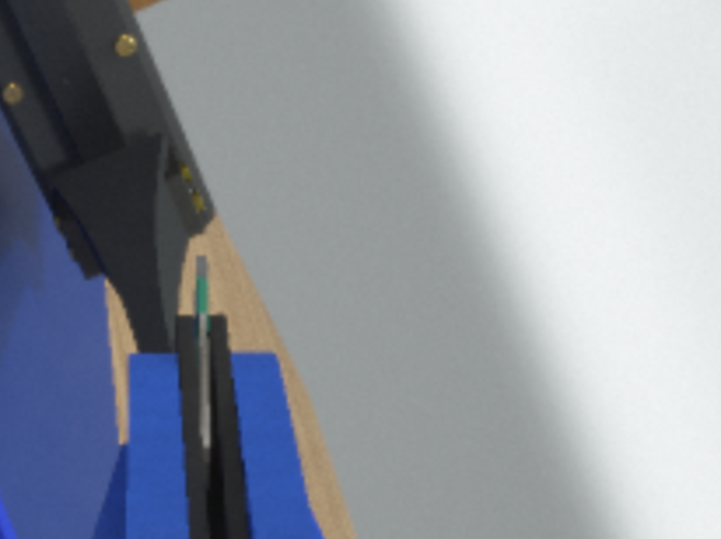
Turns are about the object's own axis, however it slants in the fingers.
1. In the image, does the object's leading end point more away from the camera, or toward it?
Away
